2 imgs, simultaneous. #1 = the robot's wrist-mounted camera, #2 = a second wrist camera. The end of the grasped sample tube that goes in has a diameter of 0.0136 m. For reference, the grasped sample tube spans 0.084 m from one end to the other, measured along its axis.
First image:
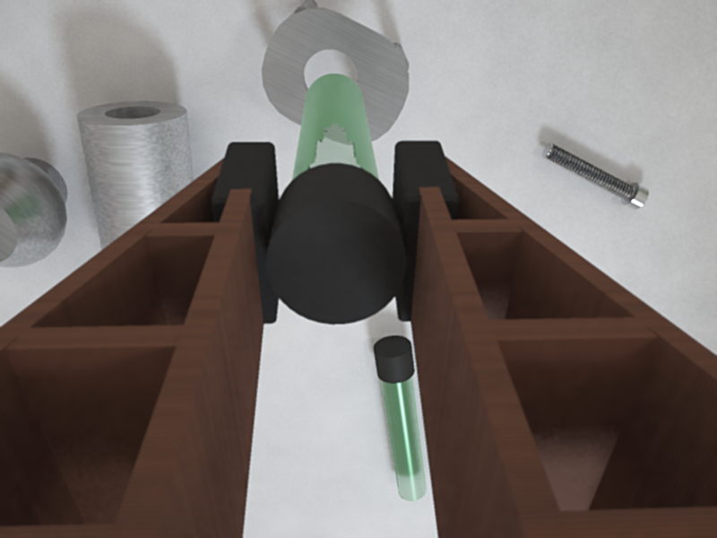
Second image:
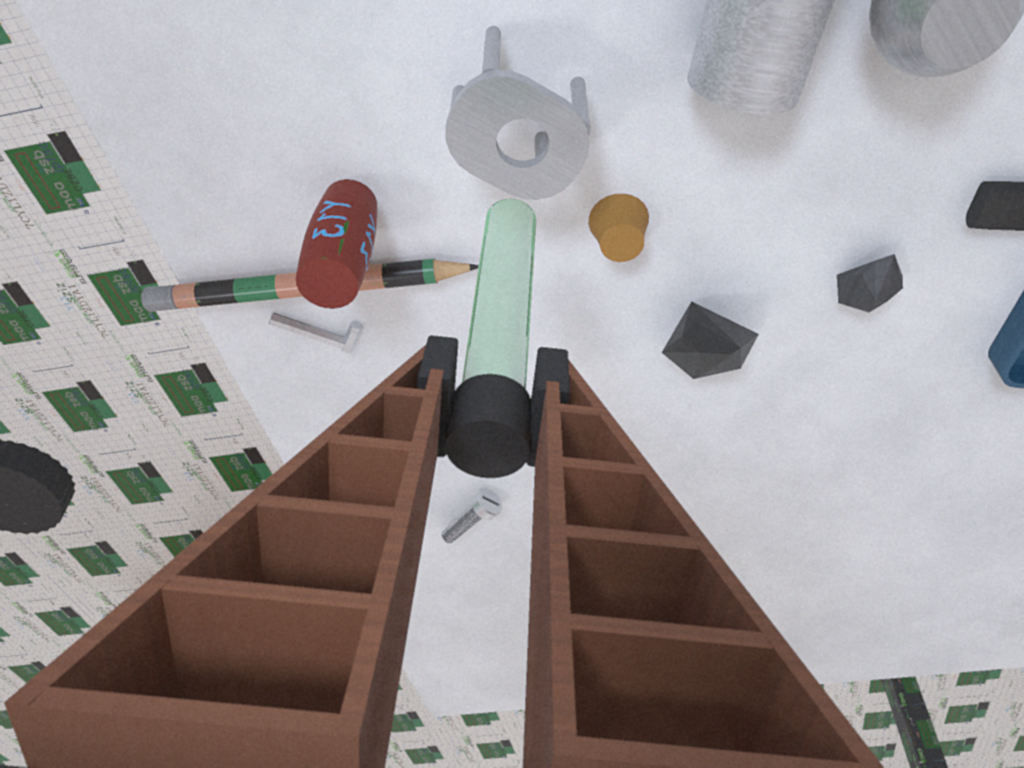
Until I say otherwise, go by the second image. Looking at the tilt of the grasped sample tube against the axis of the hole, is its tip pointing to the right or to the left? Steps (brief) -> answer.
Tip at (511, 219)
50 mm back along its center line: (498, 338)
If it were straight, that would be at (508, 340)
The difference has a component of 9.3 px to the left
At about 4.49 px/mm, that's 9.3 / 4.49 = 2.1 mm
Its rear end leans asin(2.1 / 50) = 2° that way, so its tip points to the right
=> Right

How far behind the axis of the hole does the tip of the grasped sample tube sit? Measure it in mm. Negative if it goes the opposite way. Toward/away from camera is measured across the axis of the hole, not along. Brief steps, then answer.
Tip at (511, 219), hole at (522, 143)
Gap along the axis ≈ 39.6 mm
Pushed straight in, it lands at (512, 147)
Its miss has a component of 4.3 px away from the viewer
Scale that way ≈ 3.07 px/mm
Offset = 4.3 / 3.07 = 1.4 mm
=> 1.4

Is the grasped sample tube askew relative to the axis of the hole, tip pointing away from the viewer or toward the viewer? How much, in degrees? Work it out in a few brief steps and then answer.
Tip at (511, 219)
50 mm back along its center line: (498, 338)
If it were straight, that would be at (508, 340)
The difference has a component of 1.8 px toward the viewer
At about 3.44 px/mm, that's 1.8 / 3.44 = 0.5 mm
Its rear end leans asin(0.5 / 50) = 1° that way, so its tip points away from the viewer
=> Away, 1 degree

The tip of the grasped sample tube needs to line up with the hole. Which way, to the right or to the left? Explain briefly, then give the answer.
Tip at (511, 219), hole at (522, 143)
Gap along the axis ≈ 39.6 mm
Pushed straight in, it lands at (512, 147)
Its miss has a component of 9.7 px to the left
Scale that way ≈ 3.33 px/mm
Offset = 9.7 / 3.33 = 2.9 mm
=> Right

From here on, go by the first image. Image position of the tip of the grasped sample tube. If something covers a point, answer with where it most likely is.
(334, 102)

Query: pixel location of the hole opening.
(330, 78)

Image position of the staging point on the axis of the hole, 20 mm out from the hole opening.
(326, 92)

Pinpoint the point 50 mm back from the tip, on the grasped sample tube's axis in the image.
(335, 171)

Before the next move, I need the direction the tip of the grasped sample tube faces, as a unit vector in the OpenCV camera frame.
[-0.04, -0.46, 0.89]

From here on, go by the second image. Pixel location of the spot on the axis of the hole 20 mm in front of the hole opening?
(522, 177)

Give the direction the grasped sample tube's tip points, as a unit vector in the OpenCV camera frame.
[0.05, -0.67, 0.74]

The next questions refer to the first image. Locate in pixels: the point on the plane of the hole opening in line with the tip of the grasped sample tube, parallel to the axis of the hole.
(339, 72)

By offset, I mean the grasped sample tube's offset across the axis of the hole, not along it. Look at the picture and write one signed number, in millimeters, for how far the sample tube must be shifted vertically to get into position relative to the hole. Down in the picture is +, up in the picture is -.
+1.6 mm

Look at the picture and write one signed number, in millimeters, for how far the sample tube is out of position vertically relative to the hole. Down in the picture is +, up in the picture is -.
-1.6 mm
